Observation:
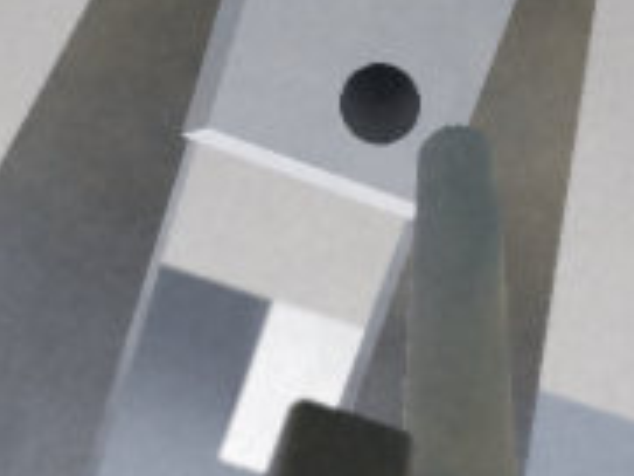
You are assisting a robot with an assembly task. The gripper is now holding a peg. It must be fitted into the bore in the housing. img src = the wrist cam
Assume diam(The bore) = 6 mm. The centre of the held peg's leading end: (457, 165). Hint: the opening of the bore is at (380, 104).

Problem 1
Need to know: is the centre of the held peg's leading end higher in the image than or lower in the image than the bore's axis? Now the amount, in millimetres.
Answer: Lower, 1.3 mm
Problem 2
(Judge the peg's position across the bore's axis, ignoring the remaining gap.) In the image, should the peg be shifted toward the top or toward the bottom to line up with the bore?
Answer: Toward the top
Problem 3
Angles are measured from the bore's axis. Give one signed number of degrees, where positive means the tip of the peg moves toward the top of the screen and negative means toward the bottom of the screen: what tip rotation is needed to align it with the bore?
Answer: -3
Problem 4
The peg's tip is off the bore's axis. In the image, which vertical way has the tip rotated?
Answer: Up
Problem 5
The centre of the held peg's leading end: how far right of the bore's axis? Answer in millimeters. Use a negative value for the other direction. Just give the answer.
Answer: 5.9
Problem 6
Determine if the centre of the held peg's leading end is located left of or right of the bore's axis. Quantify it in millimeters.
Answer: Right, 5.9 mm
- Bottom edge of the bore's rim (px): (380, 145)
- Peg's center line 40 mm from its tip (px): (458, 438)
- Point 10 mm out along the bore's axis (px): (373, 142)
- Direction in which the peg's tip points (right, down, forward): [0.03, -0.57, 0.82]
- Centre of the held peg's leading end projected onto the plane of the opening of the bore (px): (458, 122)
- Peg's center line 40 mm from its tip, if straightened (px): (448, 403)
